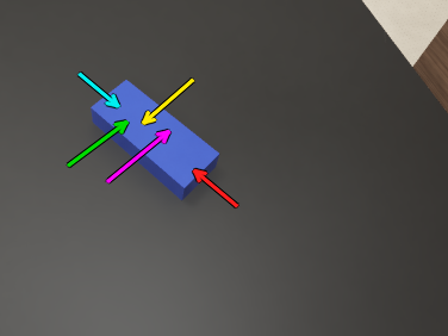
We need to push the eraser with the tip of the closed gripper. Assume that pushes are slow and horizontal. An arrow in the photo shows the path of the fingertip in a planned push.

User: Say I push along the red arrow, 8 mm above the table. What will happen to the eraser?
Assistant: It slides along with almost no turn.
